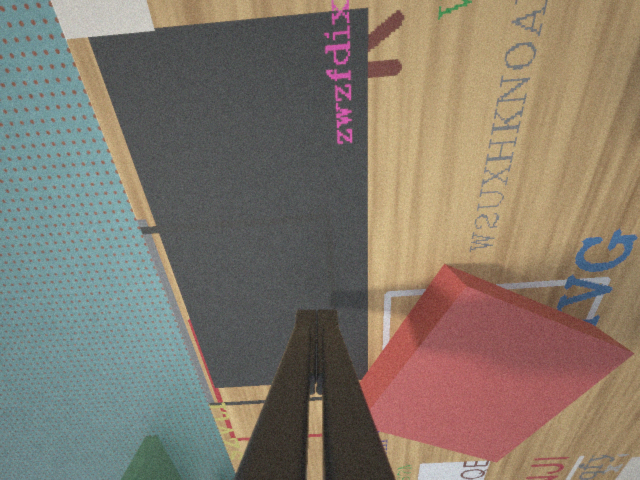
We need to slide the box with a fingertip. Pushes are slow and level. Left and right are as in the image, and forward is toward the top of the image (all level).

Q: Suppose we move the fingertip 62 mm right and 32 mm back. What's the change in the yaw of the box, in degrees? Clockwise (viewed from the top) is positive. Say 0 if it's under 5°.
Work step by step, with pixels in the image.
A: The push goes from (316, 318) to (430, 363).
In the image, it goes mostly right.
The center of mass is at (473, 375). Projected to the push's height, it's at (478, 382).
The push's line passes through the center of mass.
Pushing right, through the center of mass, slides it with almost no turn.
Answer: 0

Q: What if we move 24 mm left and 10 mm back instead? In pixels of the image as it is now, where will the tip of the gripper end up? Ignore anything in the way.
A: (269, 333)
